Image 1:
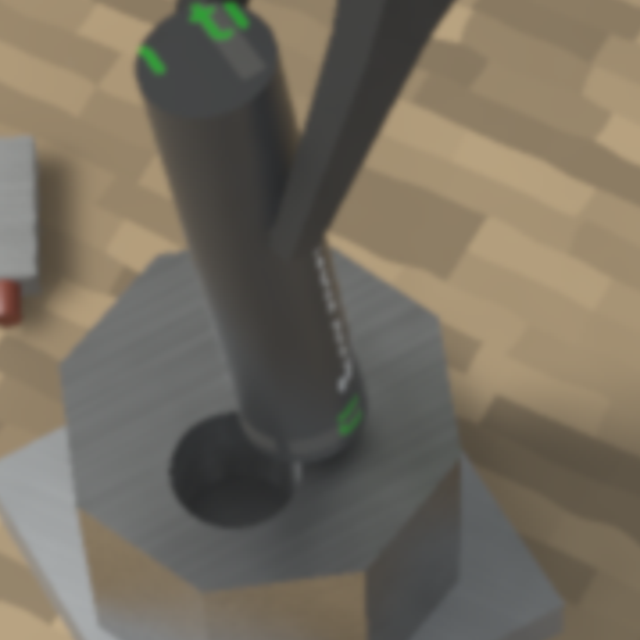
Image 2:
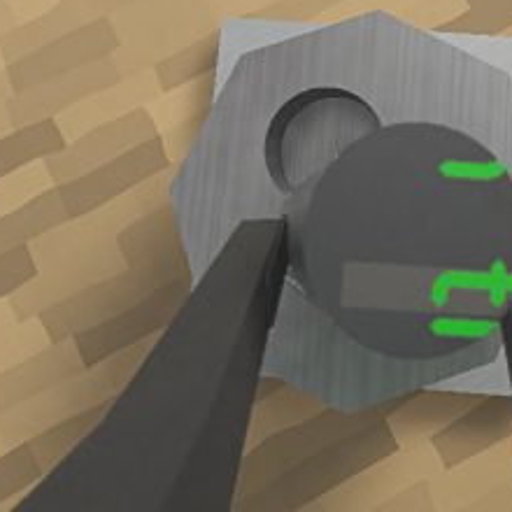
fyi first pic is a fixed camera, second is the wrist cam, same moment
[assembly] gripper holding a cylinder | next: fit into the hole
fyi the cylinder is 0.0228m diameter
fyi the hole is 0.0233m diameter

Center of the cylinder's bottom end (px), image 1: (304, 409)
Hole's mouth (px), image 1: (234, 469)
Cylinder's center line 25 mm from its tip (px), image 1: (281, 326)
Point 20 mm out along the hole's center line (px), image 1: (229, 416)
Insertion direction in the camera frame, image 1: [0.03, 0.39, 0.92]
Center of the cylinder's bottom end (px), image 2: (333, 237)
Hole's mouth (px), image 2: (325, 147)
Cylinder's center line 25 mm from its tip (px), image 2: (346, 237)
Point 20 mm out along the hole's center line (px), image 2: (315, 143)
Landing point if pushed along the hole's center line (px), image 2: (334, 237)
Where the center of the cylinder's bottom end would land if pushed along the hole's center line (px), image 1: (305, 414)
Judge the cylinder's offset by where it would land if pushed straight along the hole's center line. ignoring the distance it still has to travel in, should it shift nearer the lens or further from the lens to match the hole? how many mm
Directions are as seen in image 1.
nearer the lens, 9.8 mm
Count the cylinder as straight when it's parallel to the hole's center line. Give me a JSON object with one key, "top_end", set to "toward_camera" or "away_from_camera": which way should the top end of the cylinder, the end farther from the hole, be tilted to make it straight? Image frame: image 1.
{"top_end": "toward_camera"}
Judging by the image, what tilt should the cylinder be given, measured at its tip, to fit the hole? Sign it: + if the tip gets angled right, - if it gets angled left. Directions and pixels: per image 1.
-7°
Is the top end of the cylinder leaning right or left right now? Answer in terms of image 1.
Left
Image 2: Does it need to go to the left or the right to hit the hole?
left
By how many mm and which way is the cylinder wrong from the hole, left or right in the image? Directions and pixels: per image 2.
2.0 mm right
